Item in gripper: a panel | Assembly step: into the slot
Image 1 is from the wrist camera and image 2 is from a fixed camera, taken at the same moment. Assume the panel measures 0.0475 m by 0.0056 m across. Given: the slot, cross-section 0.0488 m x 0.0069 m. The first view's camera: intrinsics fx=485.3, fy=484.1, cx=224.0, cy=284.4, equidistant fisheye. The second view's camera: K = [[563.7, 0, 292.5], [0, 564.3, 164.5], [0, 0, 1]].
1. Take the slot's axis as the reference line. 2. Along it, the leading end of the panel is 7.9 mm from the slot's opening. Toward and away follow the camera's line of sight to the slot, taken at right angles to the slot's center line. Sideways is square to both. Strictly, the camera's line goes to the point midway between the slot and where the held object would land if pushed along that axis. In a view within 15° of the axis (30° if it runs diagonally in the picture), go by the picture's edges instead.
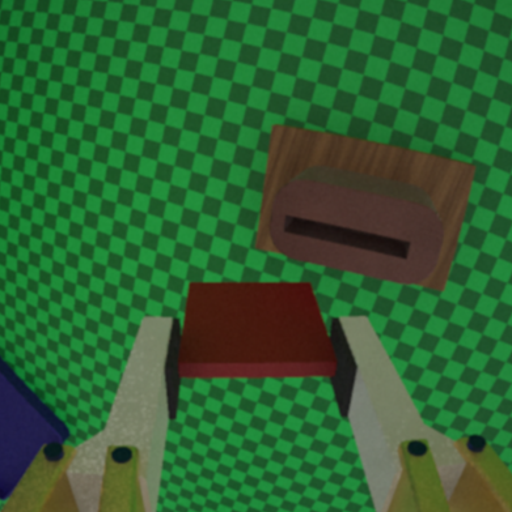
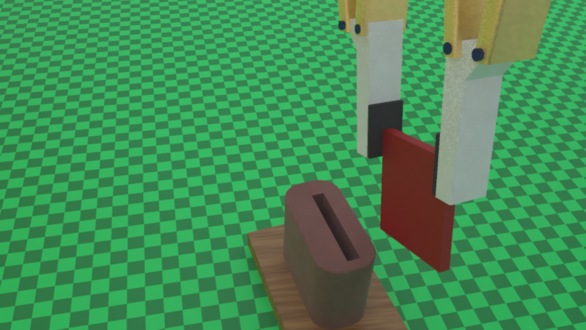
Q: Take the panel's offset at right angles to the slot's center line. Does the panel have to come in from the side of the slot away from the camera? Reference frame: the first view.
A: Yes
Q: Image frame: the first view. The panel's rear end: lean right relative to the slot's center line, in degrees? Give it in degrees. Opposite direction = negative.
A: 19
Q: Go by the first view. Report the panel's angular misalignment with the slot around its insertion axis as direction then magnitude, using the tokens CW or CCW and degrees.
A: CCW 6
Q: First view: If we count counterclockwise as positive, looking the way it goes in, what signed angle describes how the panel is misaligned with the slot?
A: 6°
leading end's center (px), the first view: (249, 288)
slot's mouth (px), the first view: (346, 236)
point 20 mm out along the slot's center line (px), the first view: (341, 251)
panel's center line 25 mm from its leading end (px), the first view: (253, 320)
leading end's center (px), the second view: (412, 248)
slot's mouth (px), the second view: (334, 225)
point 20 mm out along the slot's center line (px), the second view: (337, 197)
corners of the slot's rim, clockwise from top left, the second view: (311, 195), (323, 193), (360, 258), (347, 261)
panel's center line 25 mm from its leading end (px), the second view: (415, 201)
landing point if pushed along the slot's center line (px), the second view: (409, 258)
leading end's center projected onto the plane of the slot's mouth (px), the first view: (255, 281)
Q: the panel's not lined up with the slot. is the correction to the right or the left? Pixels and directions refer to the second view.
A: to the left
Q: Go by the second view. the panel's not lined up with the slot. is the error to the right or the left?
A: to the right
